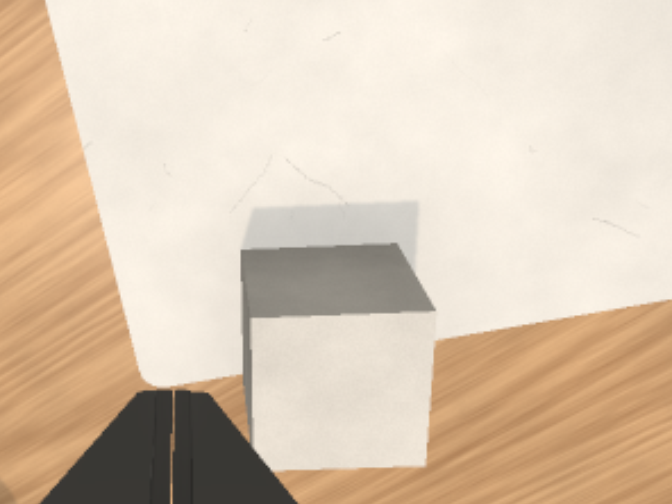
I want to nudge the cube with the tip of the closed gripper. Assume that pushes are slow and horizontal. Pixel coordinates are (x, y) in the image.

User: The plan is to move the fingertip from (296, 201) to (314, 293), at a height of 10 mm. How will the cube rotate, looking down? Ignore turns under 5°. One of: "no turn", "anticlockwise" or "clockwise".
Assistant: no turn
